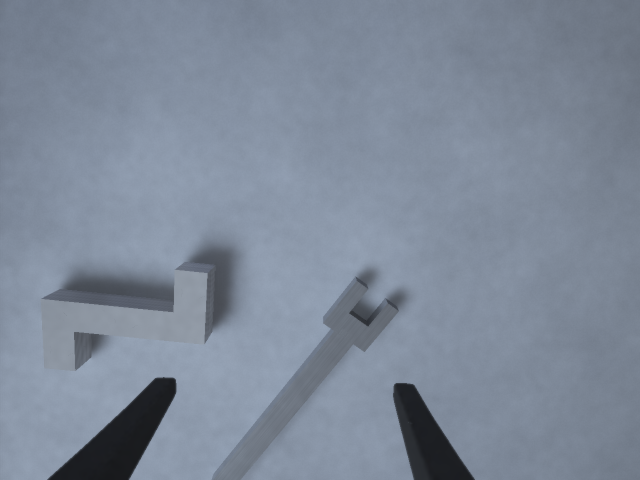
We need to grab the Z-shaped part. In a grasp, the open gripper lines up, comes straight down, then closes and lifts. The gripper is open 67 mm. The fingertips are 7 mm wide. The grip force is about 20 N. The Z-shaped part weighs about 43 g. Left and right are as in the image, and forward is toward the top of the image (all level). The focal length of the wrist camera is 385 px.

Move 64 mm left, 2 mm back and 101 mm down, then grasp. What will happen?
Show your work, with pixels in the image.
Open fingertips: (131, 285) and (249, 287)
Their height above the table: 22 mm
Way in: clear.
Between the pads: nothing. They close 5 mm short of it.
Answer: The fingers miss it, and close on air.

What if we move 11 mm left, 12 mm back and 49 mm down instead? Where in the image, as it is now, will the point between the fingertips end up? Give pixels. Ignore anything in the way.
(270, 346)

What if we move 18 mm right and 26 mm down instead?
(338, 347)
